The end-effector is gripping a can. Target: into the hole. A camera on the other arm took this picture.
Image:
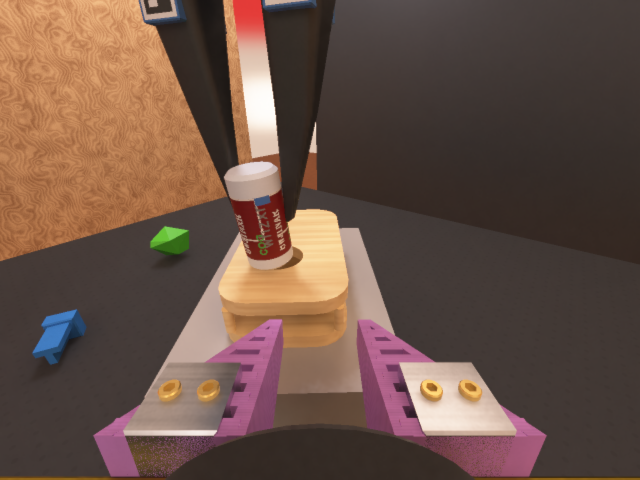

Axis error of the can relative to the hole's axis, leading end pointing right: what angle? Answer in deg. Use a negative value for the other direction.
6
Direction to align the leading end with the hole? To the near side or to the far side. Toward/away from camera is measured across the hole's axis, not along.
far side
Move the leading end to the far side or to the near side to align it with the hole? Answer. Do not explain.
far side
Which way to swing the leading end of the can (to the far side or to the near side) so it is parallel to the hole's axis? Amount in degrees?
near side, 3 degrees
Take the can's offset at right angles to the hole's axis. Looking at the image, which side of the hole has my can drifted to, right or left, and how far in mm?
Left, 4.5 mm
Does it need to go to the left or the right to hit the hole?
right
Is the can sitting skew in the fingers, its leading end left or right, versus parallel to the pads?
right
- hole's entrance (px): (279, 256)
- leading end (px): (271, 258)
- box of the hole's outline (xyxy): [254, 245, 303, 269]
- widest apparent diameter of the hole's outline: 48 px
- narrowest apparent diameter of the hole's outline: 24 px
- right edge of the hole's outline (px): (302, 253)
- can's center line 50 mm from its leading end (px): (251, 172)
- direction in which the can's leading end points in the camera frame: [0.10, 0.85, 0.51]
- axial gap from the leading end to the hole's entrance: 0.19 cm
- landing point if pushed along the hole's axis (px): (271, 261)
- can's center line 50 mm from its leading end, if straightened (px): (261, 170)
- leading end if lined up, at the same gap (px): (279, 253)
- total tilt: 6 degrees
